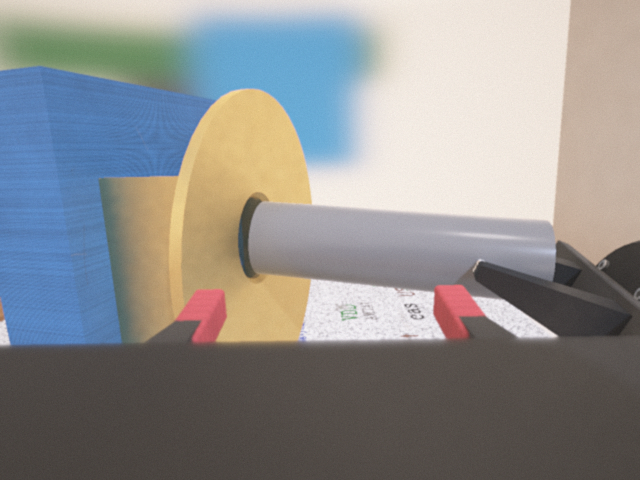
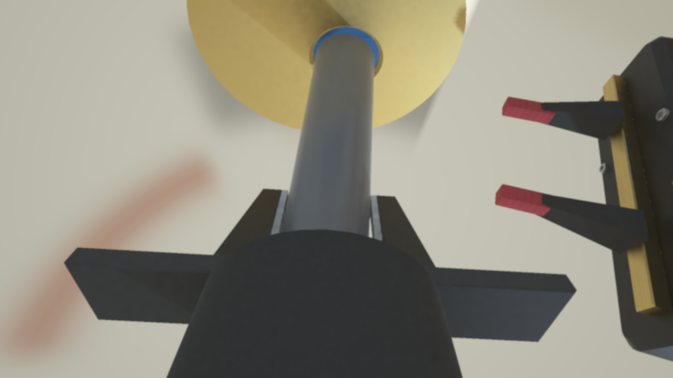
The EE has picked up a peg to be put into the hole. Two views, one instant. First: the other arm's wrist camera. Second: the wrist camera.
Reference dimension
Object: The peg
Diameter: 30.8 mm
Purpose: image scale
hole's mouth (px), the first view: (259, 237)
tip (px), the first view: (262, 237)
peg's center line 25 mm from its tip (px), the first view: (320, 242)
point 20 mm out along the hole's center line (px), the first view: (304, 238)
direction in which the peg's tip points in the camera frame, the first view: [-0.97, -0.08, 0.22]
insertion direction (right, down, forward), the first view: [-0.96, -0.02, 0.28]
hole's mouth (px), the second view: (345, 59)
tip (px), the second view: (344, 61)
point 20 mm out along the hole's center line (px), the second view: (344, 86)
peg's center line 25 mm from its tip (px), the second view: (341, 93)
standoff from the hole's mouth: 1 mm
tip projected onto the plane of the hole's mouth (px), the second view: (344, 59)
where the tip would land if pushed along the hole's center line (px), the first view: (259, 237)
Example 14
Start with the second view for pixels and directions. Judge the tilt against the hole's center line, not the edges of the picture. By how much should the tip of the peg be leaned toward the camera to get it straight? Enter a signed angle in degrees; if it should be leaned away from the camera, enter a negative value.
4.1°
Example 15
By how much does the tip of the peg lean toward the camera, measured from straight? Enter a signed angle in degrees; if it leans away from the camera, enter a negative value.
-4.1°
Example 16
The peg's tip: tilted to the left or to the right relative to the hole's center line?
right
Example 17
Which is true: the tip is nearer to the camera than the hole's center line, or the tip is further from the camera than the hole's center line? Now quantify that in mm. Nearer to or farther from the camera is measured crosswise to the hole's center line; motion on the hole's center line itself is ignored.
0 mm
